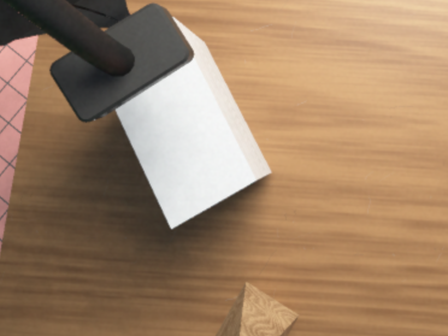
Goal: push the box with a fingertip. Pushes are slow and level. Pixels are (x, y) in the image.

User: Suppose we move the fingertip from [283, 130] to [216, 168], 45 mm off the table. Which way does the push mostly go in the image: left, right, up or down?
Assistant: left

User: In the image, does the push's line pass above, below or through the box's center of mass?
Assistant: Below it

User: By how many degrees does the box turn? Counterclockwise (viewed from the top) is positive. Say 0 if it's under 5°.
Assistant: -34
